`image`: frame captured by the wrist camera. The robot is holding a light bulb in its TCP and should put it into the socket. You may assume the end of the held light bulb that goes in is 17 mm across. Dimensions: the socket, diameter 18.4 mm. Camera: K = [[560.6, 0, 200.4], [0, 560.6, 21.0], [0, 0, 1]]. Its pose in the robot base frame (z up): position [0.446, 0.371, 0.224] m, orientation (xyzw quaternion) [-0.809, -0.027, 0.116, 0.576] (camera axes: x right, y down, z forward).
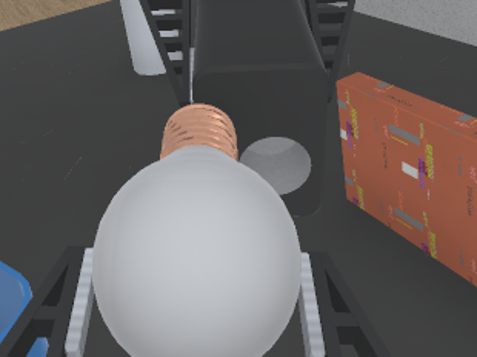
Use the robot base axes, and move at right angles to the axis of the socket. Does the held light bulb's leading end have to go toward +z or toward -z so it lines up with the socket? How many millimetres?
18 mm -z
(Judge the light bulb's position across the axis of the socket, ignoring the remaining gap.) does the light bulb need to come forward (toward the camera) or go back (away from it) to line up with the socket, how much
back, 16 mm
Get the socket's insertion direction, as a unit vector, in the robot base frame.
[-0.14, 0.99, 0.09]
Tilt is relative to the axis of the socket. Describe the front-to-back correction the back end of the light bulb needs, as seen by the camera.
Leaning away from the camera
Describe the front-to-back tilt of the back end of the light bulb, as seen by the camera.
Leaning toward the camera
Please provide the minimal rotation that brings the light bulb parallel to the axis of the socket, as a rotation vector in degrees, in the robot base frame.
[1, 0, -1]
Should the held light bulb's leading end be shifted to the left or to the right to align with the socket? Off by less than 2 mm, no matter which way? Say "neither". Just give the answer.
Right
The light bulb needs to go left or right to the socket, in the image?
Right
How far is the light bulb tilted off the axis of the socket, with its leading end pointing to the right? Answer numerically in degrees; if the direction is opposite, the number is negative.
-1
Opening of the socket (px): [274, 166]
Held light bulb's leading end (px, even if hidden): [199, 133]
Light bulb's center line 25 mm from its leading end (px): [198, 206]
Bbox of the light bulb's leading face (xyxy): [166, 104, 232, 160]
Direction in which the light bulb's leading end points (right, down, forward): [0.01, -0.38, 0.93]
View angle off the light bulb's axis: 34°
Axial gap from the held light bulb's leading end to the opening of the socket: 7 mm
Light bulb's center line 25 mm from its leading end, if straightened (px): [196, 209]
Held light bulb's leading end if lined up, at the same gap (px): [277, 184]
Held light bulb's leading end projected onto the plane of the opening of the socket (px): [200, 116]
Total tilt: 2°
